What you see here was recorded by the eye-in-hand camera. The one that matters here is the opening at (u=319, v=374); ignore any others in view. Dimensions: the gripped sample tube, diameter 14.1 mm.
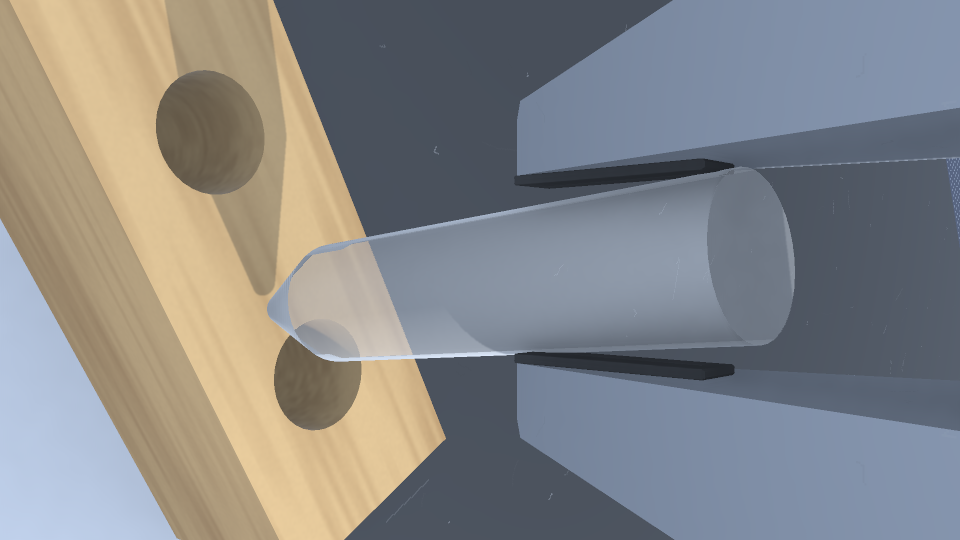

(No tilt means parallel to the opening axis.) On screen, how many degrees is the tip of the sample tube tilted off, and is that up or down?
5°, down
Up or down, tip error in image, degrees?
Down 5°
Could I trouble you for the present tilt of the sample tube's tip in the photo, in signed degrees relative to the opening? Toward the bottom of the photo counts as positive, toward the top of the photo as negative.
+5°
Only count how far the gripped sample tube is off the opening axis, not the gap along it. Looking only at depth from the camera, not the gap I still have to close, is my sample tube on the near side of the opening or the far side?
It's on the near side.
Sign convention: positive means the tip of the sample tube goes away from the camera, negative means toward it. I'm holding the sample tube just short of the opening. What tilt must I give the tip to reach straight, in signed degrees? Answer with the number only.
-4
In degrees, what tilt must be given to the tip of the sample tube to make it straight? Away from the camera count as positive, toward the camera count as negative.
-4°
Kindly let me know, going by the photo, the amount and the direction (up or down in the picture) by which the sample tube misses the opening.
Up, 8.2 mm
